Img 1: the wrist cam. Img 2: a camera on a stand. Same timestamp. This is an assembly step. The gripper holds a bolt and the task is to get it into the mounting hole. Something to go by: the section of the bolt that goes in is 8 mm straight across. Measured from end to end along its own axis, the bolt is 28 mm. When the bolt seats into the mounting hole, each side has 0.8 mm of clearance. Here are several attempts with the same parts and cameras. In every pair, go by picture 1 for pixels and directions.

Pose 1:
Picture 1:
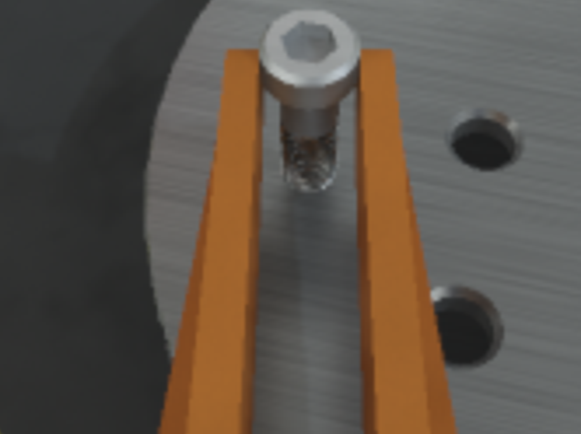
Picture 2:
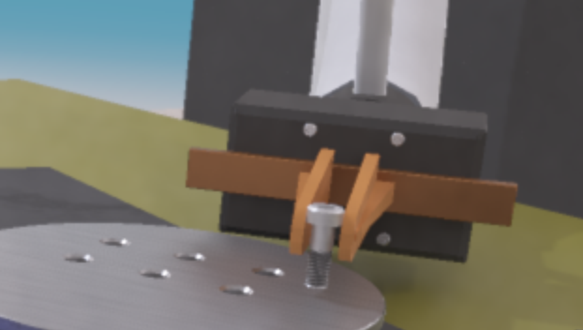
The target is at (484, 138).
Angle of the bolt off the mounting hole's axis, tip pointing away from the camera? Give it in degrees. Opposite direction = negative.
1

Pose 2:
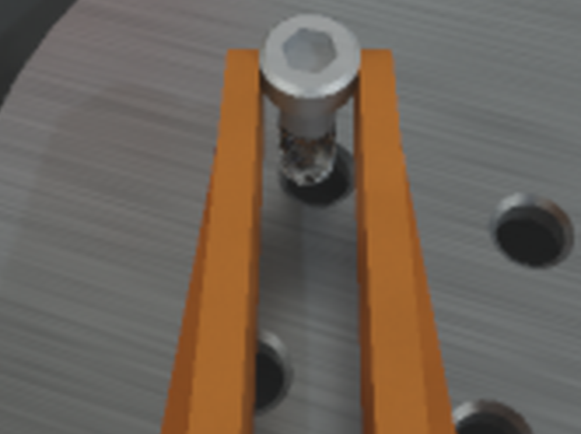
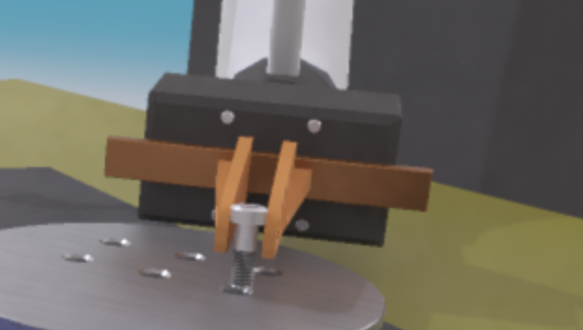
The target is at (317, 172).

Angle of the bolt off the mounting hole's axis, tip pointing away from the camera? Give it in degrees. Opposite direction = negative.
4

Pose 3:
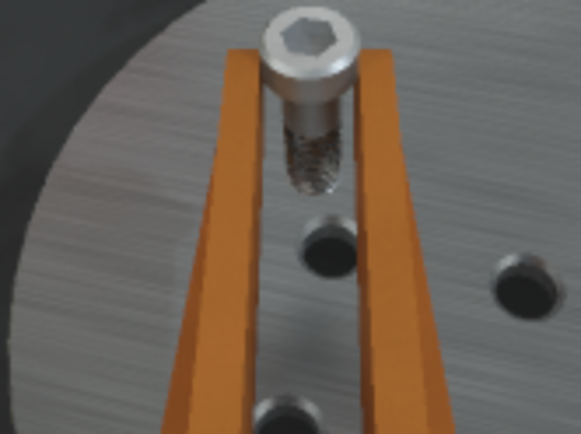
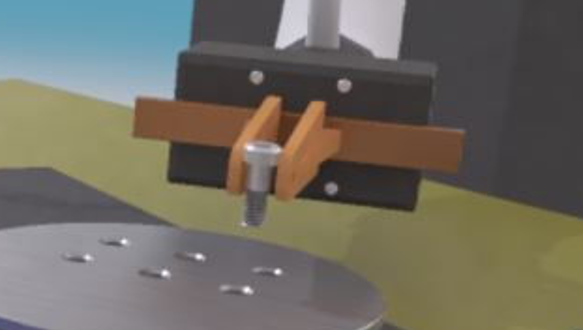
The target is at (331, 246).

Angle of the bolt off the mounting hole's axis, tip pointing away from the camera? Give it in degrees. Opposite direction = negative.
-3

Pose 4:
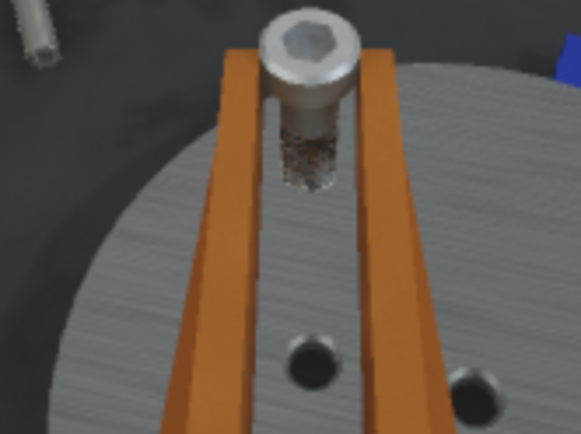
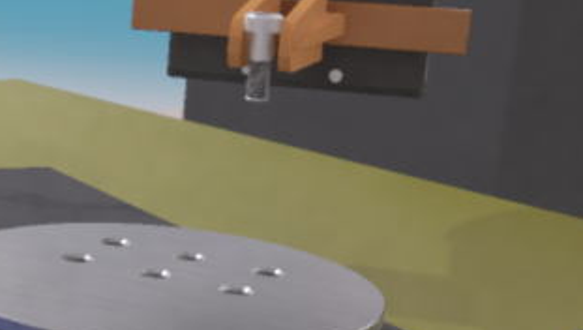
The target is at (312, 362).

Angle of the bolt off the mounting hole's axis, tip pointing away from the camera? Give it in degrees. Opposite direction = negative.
-1

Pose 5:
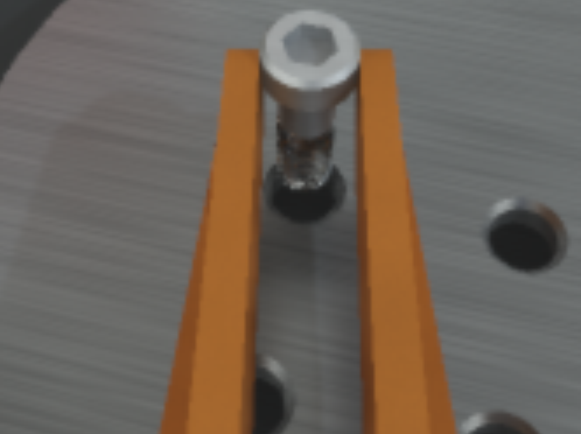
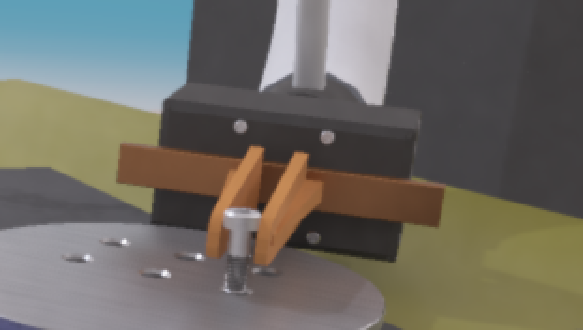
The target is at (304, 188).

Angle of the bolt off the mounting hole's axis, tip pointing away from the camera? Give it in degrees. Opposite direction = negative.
1

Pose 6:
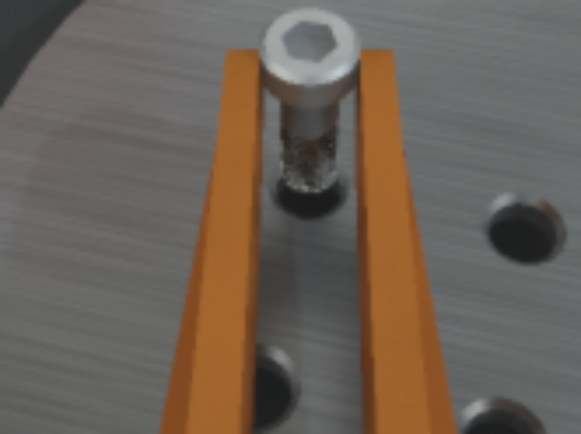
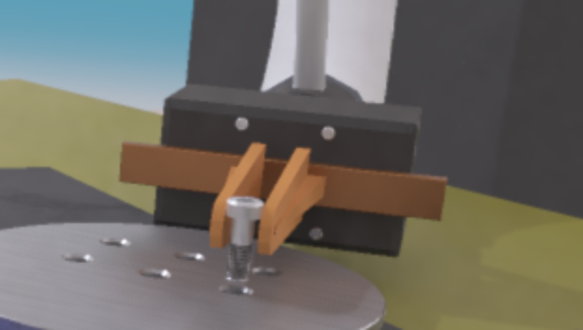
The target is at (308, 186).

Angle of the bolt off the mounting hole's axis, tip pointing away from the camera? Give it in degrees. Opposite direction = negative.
0
